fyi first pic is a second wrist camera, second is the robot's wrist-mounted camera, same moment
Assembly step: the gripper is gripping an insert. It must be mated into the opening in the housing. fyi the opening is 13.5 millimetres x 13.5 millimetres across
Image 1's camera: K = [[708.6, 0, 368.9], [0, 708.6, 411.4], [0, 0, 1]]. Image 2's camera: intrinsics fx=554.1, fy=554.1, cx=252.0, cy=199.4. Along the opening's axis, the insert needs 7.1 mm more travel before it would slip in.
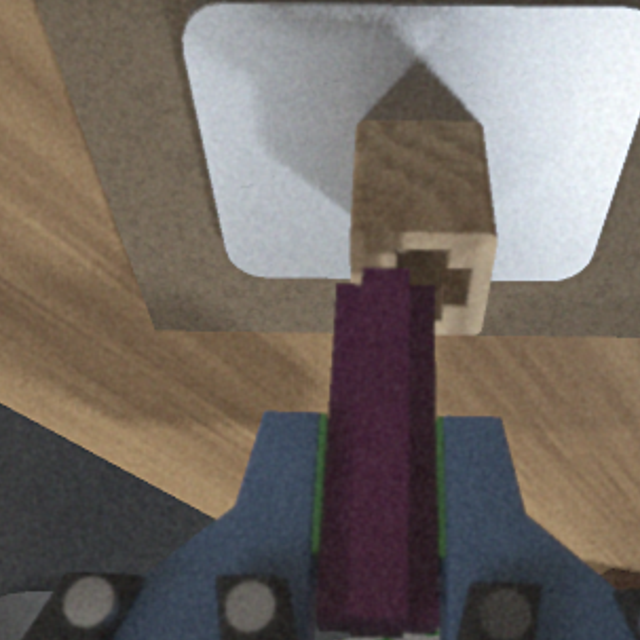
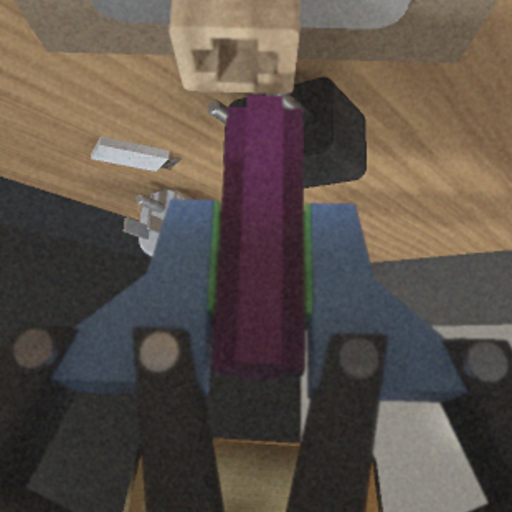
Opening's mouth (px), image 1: (419, 287)
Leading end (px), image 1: (385, 297)
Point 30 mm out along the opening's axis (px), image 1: (425, 473)
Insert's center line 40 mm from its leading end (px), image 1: (377, 619)
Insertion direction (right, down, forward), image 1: [0.02, -0.81, 0.59]
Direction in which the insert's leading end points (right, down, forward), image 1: [0.03, -0.89, 0.45]
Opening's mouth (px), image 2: (236, 63)
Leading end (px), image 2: (264, 118)
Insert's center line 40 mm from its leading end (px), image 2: (258, 364)
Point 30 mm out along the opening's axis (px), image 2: (226, 244)
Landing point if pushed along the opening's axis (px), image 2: (265, 80)
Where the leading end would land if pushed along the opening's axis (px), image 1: (385, 259)
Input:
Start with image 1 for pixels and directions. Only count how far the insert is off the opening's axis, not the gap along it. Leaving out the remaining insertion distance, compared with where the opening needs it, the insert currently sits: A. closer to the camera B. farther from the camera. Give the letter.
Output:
A
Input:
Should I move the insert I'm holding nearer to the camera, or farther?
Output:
I should move it farther.
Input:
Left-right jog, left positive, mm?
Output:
-5 mm
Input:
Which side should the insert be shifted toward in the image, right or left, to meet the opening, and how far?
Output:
Right, 5 mm
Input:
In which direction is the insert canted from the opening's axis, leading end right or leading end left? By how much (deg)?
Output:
Right, 1 degree
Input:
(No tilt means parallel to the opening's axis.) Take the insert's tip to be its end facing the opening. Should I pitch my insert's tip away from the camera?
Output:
Yes.
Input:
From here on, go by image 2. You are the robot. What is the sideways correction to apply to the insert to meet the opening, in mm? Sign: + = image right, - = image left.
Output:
-5 mm
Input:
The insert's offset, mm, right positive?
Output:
5 mm
